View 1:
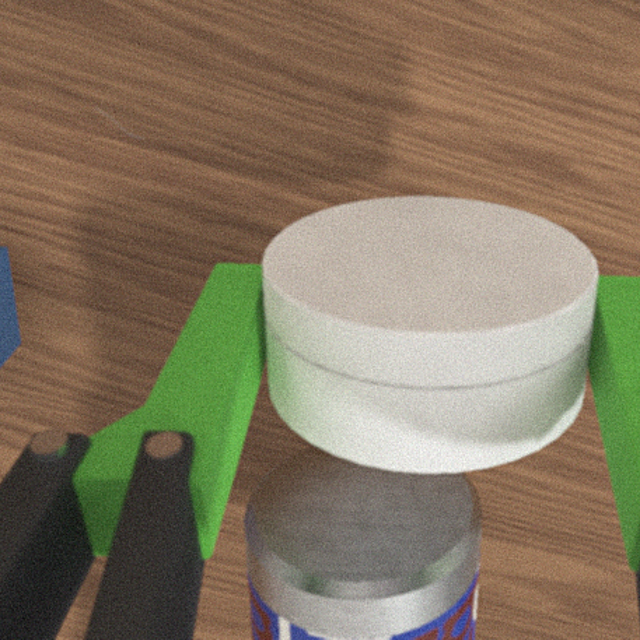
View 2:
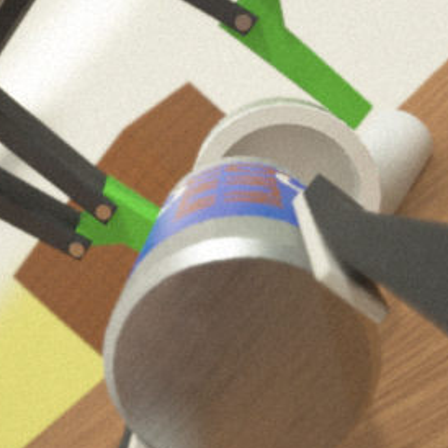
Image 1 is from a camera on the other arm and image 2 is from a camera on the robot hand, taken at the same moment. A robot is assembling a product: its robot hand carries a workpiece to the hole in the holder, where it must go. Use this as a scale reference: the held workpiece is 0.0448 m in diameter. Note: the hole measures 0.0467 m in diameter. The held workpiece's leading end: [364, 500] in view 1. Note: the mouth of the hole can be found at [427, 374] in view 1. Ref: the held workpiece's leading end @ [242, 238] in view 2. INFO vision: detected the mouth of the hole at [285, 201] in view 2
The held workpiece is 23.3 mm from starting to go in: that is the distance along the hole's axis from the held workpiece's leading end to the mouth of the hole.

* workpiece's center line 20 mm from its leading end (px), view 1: [364, 581]
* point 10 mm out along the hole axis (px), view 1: [425, 419]
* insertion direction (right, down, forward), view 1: [0.03, -0.92, -0.39]
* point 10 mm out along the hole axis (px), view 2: [288, 210]
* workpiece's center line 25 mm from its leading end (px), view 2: [242, 273]
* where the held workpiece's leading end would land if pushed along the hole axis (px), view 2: [242, 214]
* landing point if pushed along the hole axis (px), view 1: [364, 396]
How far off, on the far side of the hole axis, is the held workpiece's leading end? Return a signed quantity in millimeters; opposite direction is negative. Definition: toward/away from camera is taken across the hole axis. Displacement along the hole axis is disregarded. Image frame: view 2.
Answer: 2.1
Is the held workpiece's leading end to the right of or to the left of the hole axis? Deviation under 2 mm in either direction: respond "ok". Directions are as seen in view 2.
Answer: left
